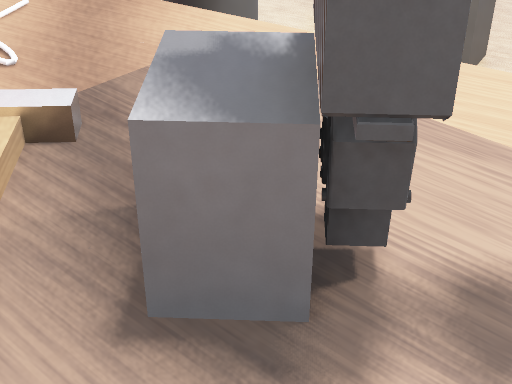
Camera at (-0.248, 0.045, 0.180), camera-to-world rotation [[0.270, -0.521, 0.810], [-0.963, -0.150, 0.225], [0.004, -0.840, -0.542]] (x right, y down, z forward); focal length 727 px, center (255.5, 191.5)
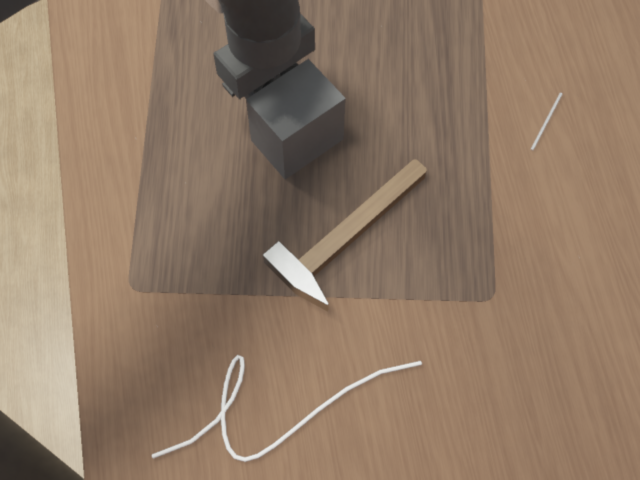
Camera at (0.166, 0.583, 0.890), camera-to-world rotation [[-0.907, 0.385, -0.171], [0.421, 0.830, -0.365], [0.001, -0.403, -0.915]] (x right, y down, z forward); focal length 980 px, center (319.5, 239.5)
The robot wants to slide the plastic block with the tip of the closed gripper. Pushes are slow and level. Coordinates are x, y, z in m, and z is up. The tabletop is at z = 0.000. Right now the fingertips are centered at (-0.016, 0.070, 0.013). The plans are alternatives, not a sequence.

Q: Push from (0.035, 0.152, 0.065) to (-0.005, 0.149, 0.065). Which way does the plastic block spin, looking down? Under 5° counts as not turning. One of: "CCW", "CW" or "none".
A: CCW

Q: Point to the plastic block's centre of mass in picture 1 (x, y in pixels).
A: (234, 169)

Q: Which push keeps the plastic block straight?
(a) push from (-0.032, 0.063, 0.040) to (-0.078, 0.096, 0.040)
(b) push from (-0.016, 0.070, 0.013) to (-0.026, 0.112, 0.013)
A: (b)
